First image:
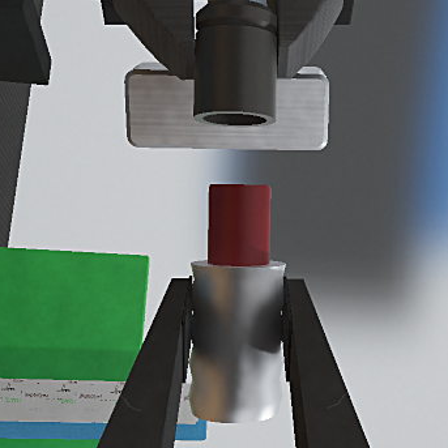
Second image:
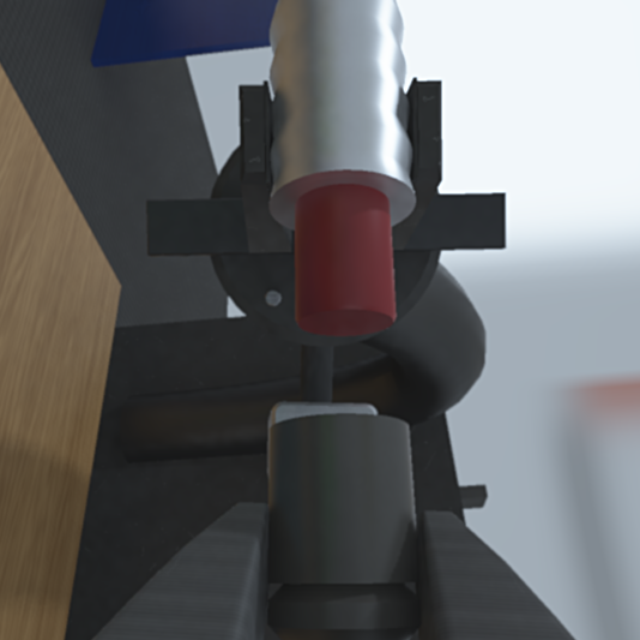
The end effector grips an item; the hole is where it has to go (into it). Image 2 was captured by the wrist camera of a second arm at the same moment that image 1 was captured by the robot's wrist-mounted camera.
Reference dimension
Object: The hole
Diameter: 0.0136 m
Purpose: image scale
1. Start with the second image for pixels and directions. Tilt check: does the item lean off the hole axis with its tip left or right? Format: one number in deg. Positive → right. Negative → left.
0
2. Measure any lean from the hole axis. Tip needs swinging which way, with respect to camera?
Toward the camera.
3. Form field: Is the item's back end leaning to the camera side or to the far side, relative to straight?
The back end leans 5° to the camera side.
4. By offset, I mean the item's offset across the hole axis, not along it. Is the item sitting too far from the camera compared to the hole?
No
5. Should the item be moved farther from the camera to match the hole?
Yes
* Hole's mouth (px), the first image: [234, 119]
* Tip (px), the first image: [240, 184]
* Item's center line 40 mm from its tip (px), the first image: [236, 370]
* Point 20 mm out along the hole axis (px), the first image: [233, 213]
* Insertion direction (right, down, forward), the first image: [0.01, -1.00, 0.08]
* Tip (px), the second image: [345, 323]
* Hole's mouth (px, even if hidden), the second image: [338, 429]
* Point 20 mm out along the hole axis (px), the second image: [333, 285]
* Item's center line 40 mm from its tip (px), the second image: [337, 65]
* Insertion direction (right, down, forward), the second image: [0.01, 0.93, -0.36]
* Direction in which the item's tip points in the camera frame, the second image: [0.01, 0.96, -0.27]
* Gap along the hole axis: 13.8 mm
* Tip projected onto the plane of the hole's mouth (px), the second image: [349, 426]
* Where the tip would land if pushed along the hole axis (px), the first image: [241, 121]
